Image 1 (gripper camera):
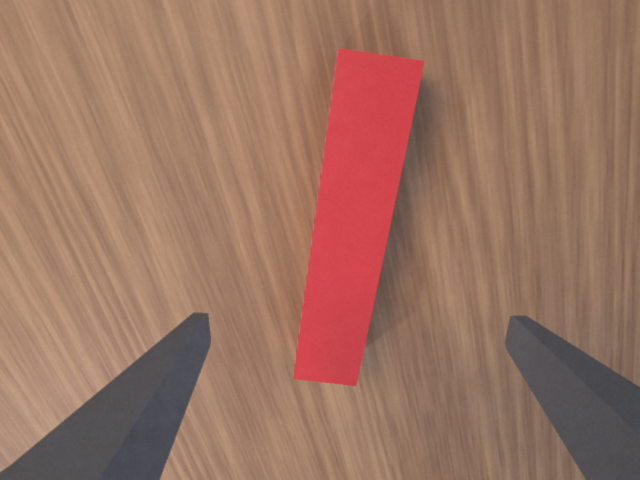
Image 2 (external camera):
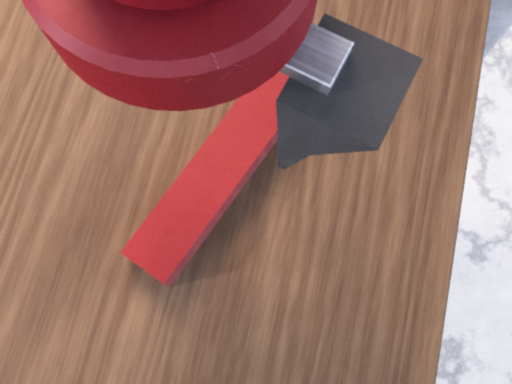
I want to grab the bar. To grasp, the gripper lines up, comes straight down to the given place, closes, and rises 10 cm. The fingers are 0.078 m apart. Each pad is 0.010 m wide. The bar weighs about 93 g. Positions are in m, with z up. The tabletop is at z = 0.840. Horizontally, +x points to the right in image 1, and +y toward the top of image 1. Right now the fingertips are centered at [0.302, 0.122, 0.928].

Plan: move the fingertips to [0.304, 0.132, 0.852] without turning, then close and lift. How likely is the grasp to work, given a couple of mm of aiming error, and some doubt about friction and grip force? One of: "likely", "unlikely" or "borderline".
likely

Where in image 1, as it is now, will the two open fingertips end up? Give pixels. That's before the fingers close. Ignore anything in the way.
[260, 208] and [439, 209]
